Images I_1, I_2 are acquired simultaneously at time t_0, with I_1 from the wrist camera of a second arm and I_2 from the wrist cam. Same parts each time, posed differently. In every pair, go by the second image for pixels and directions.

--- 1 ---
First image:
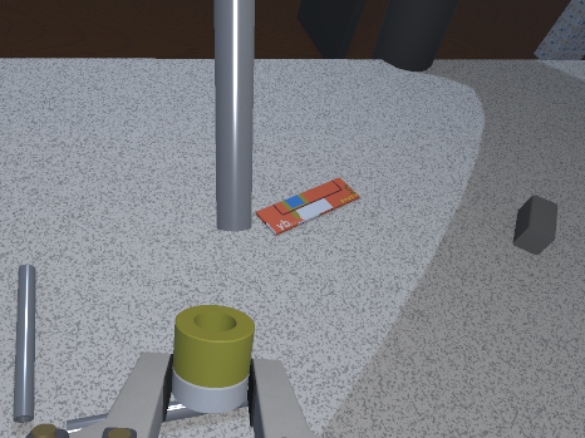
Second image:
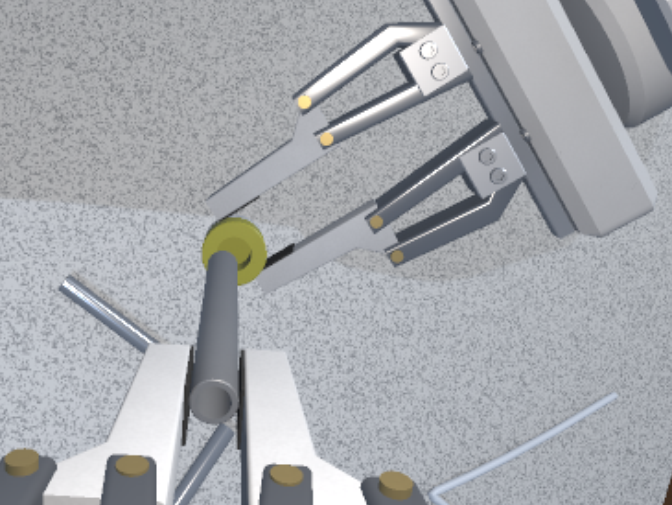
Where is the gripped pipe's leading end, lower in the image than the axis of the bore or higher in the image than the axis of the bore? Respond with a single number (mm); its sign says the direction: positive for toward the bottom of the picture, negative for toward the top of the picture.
-1.1
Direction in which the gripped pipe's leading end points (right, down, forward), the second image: [0.01, -0.28, 0.96]

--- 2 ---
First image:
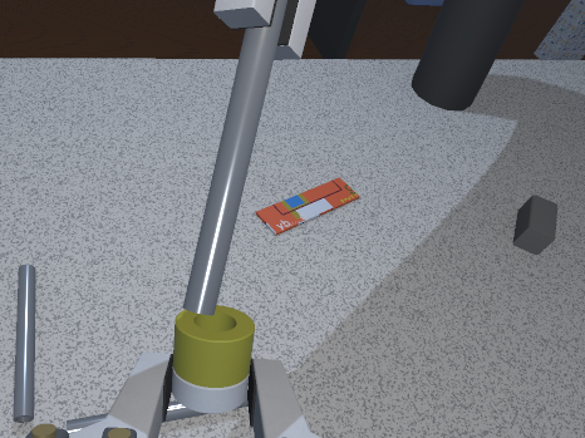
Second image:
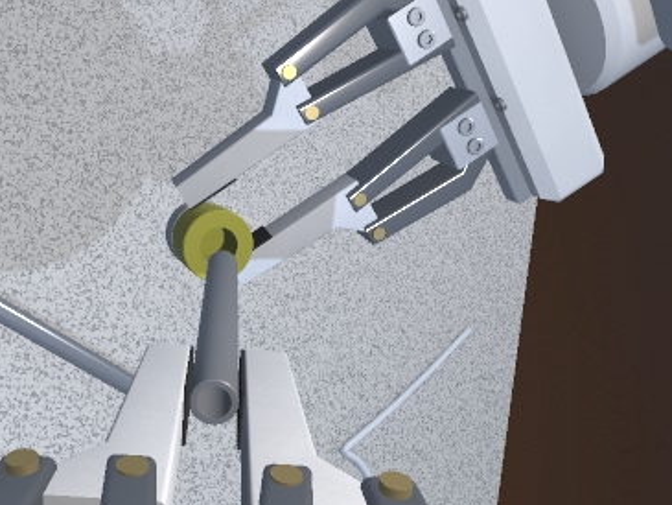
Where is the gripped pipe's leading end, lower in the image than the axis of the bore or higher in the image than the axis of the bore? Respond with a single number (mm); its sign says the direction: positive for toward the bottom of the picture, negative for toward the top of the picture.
5.8
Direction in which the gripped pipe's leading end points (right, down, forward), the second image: [0.01, -0.28, 0.96]
